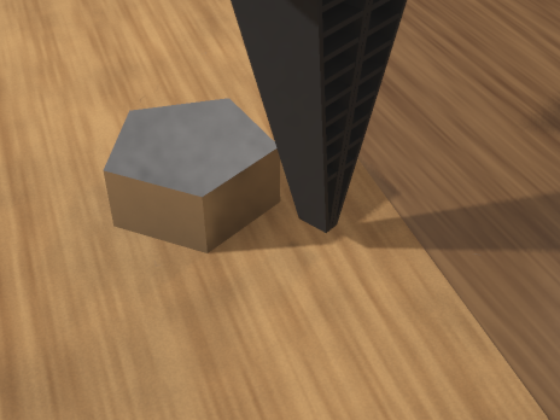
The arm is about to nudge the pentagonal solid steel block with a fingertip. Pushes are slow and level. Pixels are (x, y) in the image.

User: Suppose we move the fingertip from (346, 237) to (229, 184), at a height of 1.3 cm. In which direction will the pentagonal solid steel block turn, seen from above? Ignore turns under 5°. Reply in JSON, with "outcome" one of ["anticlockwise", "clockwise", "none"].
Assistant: {"outcome": "none"}
